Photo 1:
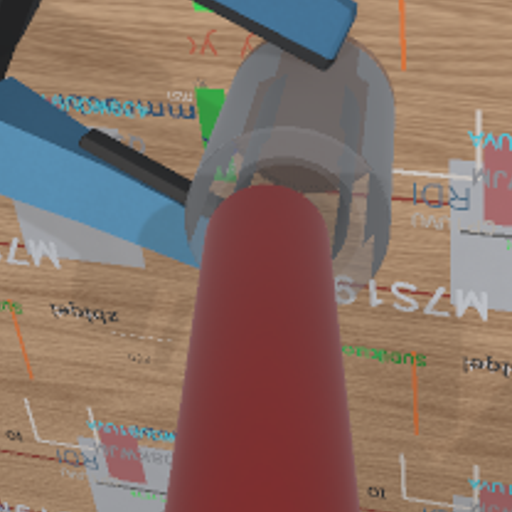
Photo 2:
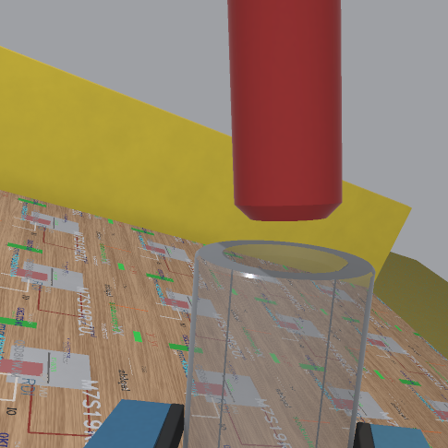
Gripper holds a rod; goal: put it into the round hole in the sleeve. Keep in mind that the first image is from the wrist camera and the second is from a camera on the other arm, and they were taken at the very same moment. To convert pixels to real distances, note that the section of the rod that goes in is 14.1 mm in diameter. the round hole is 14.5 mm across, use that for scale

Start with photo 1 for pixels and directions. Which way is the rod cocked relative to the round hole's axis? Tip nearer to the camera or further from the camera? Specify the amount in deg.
further, 6°
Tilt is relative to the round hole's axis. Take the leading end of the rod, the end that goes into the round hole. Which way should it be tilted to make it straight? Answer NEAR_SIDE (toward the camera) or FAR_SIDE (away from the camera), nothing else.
NEAR_SIDE
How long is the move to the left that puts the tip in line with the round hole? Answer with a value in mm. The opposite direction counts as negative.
-1.9
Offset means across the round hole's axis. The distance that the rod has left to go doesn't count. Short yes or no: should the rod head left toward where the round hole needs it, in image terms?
No
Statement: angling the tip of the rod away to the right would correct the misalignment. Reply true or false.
true
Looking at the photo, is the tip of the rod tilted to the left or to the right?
To the left.
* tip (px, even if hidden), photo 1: [267, 238]
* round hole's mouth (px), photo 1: [286, 226]
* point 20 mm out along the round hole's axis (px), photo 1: [270, 303]
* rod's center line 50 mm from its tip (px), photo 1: [263, 453]
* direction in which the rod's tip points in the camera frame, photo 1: [-0.01, -0.35, 0.94]
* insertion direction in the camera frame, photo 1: [0.08, -0.43, 0.90]
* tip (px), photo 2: [288, 218]
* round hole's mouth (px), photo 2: [285, 257]
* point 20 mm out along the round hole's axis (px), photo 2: [299, 107]
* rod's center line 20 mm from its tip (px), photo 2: [285, 60]
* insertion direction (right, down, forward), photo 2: [-0.09, 0.98, 0.17]
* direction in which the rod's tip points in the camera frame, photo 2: [0.02, 0.99, 0.12]
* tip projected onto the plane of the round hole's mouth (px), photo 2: [284, 259]
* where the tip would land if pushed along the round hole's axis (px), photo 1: [271, 218]
